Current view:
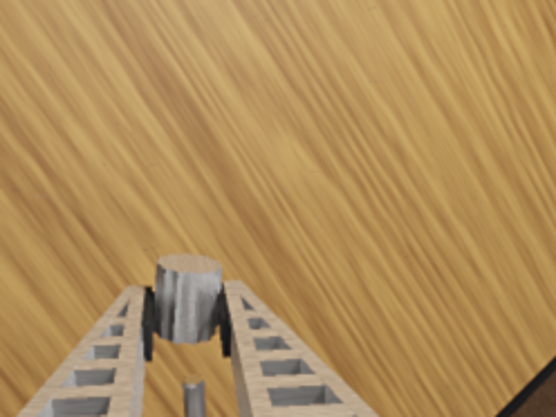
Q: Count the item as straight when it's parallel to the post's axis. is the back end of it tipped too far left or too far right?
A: right
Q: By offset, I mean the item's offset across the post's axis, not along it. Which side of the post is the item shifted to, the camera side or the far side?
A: The far side, 2.5 mm.
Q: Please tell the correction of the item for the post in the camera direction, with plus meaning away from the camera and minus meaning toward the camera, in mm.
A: -2.5 mm
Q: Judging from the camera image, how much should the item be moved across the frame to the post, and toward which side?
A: 1.4 mm toward the right
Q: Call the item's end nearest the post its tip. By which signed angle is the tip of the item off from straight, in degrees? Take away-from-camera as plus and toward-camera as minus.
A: -6°
